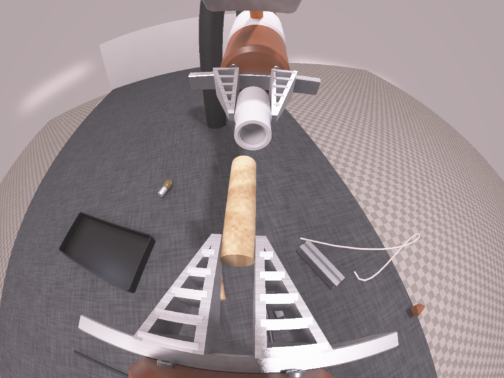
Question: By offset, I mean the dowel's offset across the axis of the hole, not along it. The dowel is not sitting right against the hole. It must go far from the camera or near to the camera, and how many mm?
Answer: Near to the camera, by 3.6 mm.

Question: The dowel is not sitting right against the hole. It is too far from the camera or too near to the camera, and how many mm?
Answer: Too far from the camera, by 3.6 mm.

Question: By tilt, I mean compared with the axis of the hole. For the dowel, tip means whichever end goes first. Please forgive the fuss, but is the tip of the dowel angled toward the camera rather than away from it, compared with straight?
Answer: No

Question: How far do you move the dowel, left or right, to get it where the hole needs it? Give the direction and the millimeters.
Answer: 4.4 mm right

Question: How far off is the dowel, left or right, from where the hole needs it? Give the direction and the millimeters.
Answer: 4.4 mm left

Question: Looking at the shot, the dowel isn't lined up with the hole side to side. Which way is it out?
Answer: Left
